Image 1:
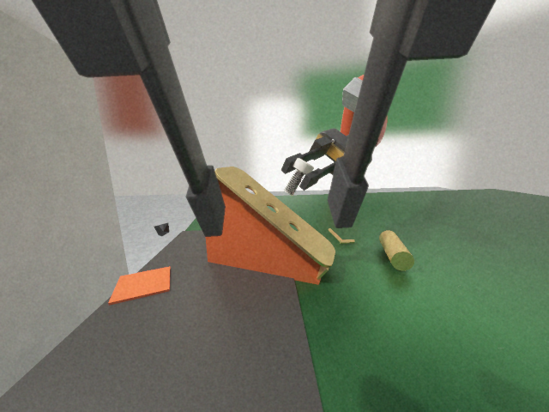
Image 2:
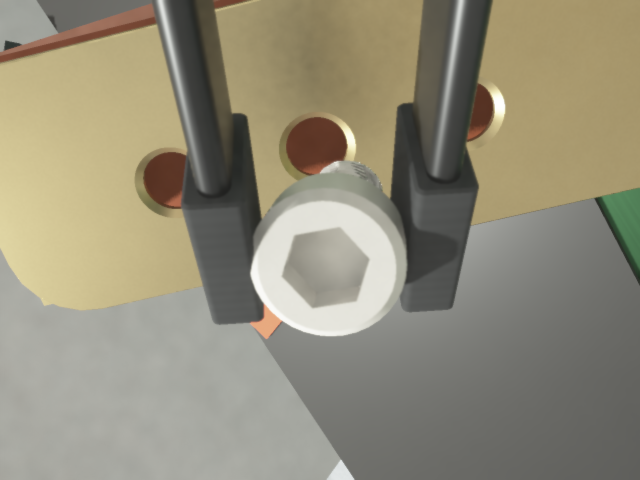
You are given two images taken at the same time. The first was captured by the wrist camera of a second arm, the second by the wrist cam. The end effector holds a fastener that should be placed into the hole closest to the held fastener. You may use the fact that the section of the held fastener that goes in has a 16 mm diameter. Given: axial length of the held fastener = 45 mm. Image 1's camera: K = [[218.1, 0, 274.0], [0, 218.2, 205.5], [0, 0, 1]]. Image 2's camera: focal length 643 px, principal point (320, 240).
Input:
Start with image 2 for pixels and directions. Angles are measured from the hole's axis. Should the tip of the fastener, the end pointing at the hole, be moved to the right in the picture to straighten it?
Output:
No
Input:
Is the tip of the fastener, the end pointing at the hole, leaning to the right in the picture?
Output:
Yes
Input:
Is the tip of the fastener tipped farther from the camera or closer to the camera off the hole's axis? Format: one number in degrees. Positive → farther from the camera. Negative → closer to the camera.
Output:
8.7
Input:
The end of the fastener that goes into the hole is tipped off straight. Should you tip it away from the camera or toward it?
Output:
toward
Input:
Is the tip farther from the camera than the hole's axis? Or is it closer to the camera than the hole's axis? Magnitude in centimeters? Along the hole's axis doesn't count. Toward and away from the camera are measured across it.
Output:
0.1 cm farther
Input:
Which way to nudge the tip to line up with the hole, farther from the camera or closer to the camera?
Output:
closer
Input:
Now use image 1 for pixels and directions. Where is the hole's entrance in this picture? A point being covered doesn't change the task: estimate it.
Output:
(272, 207)
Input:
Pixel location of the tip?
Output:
(288, 192)
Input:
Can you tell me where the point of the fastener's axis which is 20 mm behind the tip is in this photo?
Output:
(296, 179)
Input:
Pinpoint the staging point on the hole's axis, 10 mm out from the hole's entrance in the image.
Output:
(276, 202)
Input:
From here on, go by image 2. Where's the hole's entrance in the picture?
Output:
(317, 149)
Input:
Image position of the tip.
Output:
(348, 194)
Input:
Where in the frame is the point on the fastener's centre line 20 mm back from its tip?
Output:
(340, 221)
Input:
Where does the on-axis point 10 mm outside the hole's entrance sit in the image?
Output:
(318, 162)
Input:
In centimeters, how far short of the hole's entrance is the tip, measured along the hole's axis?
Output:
3.1 cm
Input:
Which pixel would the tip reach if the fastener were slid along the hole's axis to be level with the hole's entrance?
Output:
(338, 149)
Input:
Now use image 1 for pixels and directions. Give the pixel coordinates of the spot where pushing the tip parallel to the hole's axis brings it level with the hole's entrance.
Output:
(275, 210)
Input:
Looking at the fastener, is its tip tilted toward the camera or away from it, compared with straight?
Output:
toward
